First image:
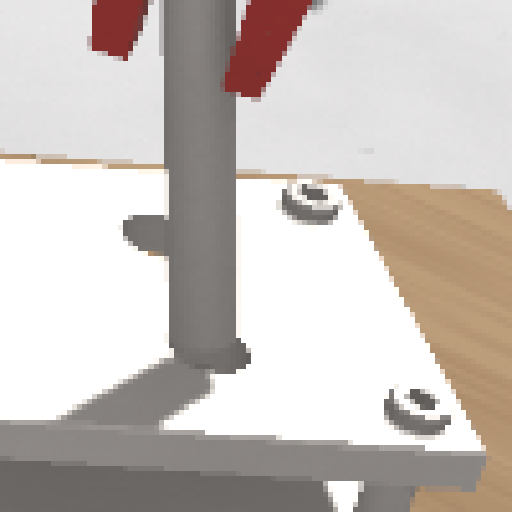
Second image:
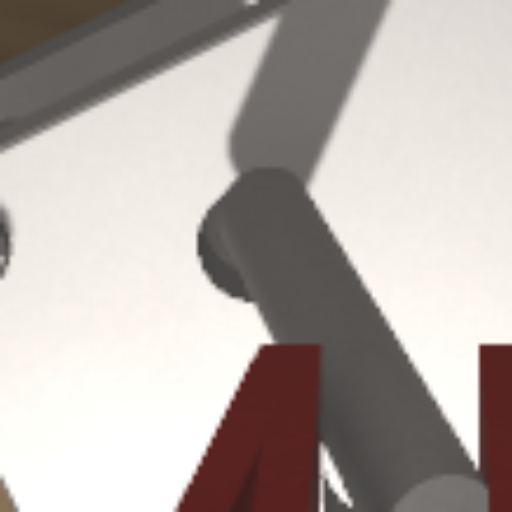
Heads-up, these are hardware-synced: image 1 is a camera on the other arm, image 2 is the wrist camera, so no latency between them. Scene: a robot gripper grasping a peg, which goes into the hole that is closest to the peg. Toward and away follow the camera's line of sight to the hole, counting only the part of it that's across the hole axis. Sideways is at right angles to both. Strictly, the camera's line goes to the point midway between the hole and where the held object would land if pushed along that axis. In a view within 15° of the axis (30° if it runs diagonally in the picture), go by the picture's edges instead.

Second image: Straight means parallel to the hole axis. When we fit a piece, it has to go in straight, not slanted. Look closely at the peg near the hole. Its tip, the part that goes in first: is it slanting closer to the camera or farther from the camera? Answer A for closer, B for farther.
B
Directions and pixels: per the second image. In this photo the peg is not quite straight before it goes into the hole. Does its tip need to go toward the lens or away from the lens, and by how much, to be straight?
Toward the lens, 3°
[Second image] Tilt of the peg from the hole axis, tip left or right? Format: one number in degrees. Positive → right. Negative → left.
-15
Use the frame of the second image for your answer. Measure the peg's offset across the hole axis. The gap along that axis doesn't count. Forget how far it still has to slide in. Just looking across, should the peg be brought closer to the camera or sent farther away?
farther away
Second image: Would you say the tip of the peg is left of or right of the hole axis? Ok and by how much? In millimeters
Right, 0.2 mm
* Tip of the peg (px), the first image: (203, 334)
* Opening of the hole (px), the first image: (209, 347)
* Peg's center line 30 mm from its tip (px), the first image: (198, 59)
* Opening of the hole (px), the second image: (256, 243)
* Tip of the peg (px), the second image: (264, 213)
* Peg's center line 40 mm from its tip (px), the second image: (421, 500)
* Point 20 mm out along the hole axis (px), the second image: (236, 377)
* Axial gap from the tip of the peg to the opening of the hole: 3.6 mm
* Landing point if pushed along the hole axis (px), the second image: (267, 193)
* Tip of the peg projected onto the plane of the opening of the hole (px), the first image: (194, 363)
